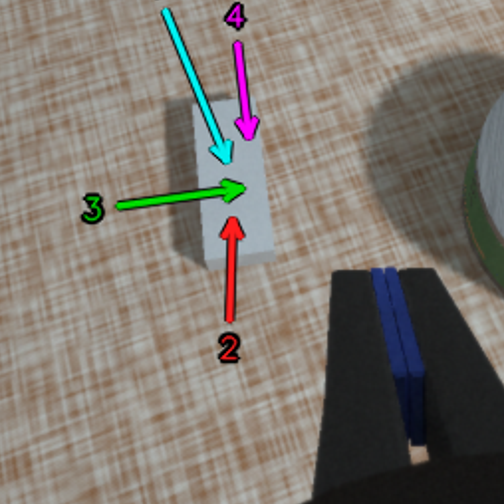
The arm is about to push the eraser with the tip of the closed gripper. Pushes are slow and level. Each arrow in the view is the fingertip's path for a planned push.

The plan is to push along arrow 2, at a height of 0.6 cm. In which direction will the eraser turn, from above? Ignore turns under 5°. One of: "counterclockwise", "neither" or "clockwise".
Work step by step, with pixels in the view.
The push goes from [229, 319] to [232, 220].
In the view, it goes mostly up.
The center of mass is at [232, 180].
The push's line passes through the center of mass.
Pushing up, through the center of mass, slides it with almost no turn.
Answer: neither
